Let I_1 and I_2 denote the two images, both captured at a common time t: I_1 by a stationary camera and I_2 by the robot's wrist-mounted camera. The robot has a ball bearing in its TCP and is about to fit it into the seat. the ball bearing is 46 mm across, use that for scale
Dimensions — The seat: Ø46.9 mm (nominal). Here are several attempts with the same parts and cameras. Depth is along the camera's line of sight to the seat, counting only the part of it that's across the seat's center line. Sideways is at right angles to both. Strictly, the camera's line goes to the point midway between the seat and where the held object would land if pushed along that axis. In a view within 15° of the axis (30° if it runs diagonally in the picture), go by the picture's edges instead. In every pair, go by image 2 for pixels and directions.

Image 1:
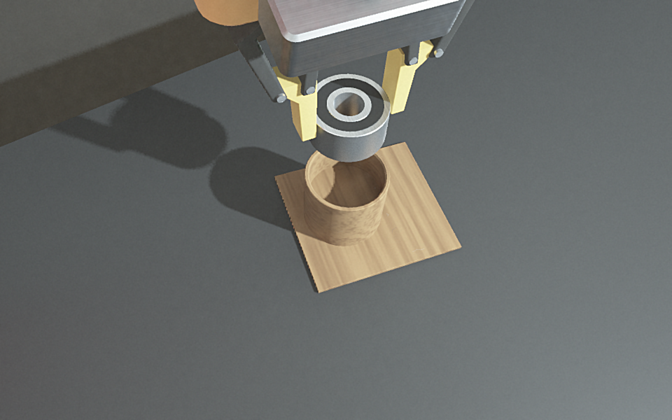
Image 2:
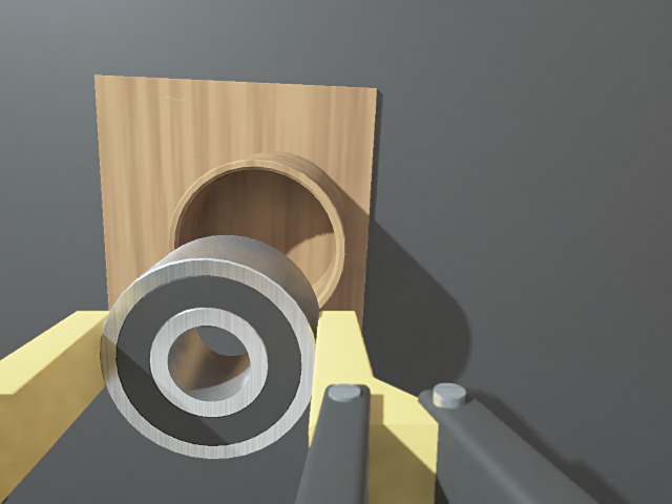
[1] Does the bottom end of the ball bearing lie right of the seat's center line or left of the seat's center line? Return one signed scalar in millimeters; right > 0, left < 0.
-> -2.9
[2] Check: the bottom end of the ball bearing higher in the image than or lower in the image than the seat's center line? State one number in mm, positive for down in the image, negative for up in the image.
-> +13.0
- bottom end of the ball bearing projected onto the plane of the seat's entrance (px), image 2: [248, 291]
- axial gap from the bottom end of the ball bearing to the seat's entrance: 25.8 mm

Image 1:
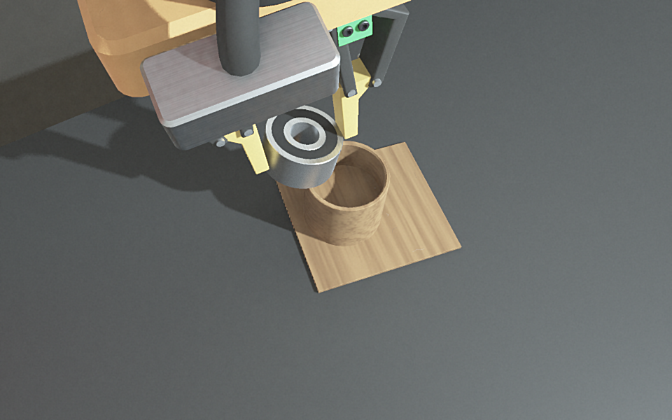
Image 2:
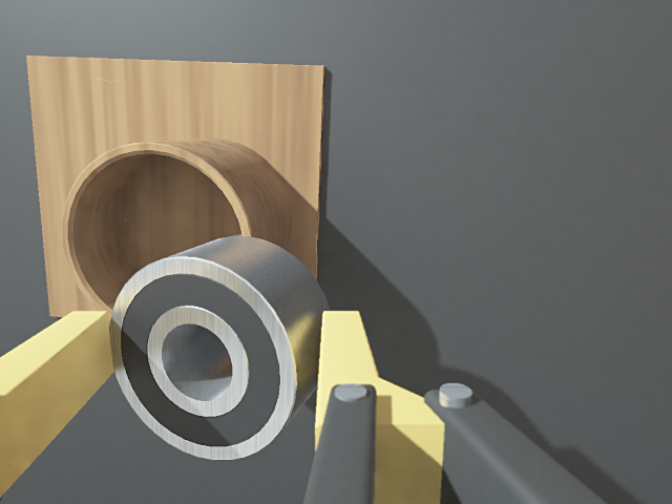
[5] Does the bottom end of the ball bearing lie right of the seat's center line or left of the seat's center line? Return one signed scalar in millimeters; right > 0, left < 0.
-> +25.5
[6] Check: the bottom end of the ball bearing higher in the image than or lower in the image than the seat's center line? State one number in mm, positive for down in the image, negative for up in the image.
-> +18.6
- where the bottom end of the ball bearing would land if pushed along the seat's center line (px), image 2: [253, 319]
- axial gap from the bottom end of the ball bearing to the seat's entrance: 4.6 mm

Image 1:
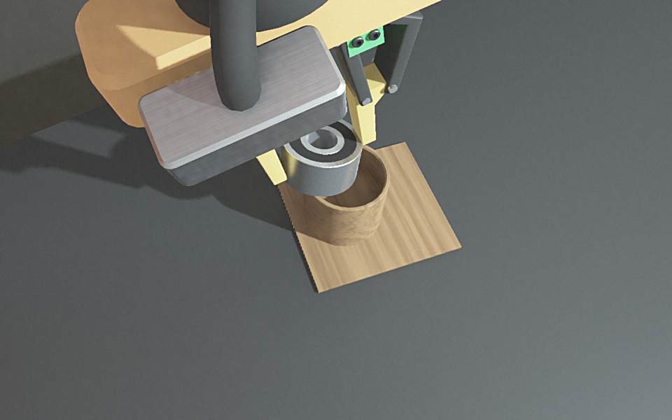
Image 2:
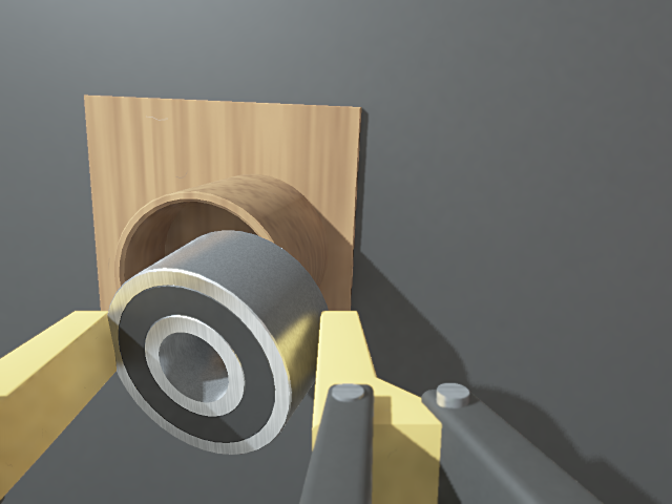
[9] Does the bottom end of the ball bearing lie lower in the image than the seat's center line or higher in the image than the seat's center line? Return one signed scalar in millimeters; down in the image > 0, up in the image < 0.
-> +14.2
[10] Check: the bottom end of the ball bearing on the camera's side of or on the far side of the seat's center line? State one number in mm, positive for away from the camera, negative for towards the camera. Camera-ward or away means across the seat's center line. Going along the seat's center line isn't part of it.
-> -12.6
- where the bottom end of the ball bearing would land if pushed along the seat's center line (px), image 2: [262, 302]
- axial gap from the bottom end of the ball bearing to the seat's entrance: 11.0 mm

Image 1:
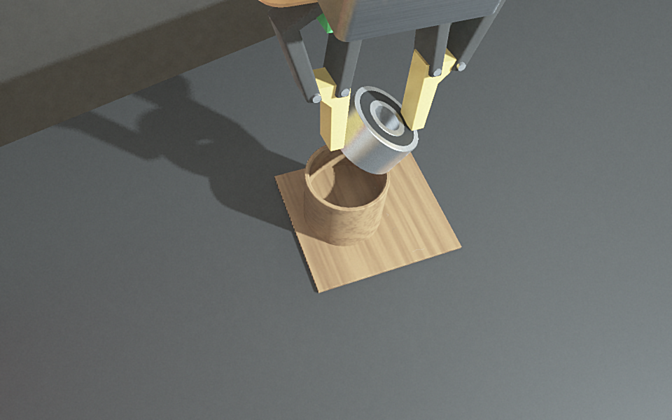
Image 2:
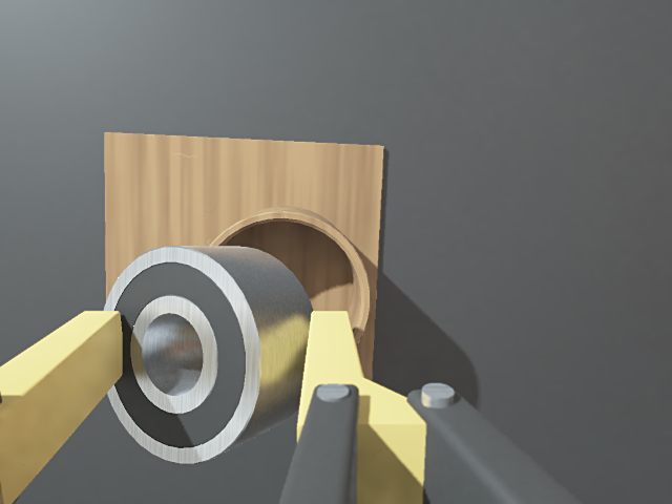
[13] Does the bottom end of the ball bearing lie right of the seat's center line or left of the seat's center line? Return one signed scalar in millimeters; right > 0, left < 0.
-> -9.9
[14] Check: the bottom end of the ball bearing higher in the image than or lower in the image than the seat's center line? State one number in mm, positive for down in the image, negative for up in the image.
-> +4.4
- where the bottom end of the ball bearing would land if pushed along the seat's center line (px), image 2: [247, 316]
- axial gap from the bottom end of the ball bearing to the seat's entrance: 22.2 mm

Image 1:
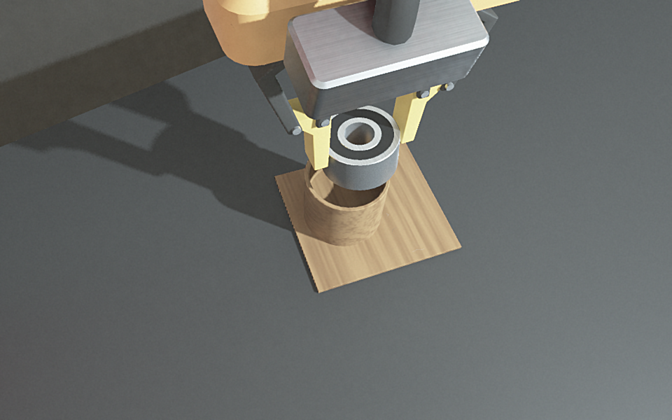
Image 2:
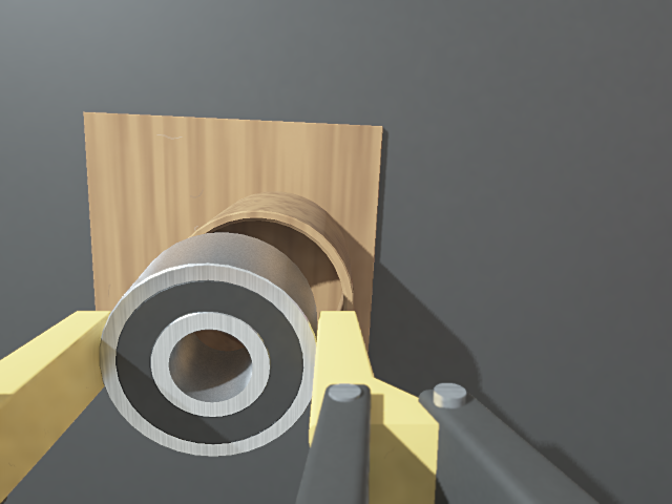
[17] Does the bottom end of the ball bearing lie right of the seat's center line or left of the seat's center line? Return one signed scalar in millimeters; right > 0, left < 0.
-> -5.8
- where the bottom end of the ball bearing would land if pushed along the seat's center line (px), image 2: [235, 304]
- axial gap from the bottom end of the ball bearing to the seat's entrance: 12.2 mm
